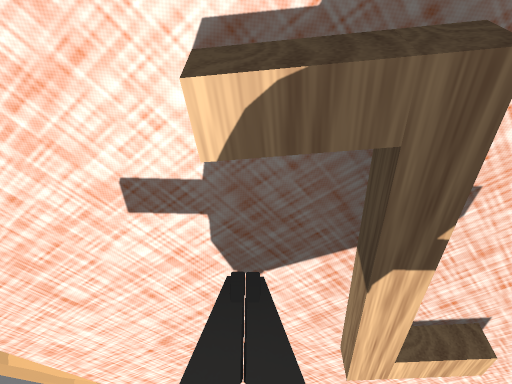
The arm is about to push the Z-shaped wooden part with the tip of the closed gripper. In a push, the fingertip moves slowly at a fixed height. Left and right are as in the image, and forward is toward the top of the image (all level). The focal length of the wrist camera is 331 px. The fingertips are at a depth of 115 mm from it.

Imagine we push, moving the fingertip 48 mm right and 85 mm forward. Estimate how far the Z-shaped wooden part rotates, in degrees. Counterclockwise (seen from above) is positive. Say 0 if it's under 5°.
-15

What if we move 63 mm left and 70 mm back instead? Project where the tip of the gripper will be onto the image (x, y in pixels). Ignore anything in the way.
(119, 367)
